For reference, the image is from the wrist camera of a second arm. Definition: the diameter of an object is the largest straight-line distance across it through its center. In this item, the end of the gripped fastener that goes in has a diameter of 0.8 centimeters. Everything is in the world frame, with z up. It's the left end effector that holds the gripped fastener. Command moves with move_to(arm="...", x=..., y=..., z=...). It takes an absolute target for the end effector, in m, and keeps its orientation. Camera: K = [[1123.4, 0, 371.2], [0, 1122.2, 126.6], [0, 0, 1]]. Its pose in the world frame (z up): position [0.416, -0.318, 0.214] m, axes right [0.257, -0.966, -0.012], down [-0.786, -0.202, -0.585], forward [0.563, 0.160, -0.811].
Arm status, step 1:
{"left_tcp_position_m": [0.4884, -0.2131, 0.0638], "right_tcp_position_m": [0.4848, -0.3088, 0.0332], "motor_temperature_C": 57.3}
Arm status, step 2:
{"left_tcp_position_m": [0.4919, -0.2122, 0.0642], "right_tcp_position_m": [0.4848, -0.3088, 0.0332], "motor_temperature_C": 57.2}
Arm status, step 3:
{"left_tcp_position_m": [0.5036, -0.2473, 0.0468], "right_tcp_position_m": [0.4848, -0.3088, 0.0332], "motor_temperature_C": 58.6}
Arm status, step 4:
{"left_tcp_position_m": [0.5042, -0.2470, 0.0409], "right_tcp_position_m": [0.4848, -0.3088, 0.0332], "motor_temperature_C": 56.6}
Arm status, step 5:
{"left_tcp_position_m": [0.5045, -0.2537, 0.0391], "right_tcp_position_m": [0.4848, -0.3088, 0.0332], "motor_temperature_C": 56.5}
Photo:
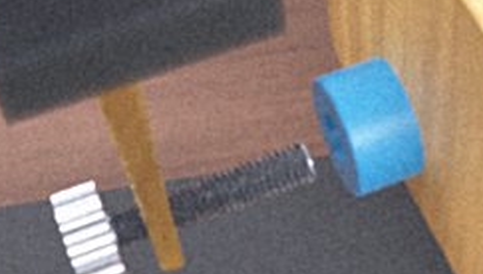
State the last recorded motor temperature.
56.5 C

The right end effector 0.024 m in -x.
move_to(arm="right", x=0.4608, y=-0.3088, z=0.0332)
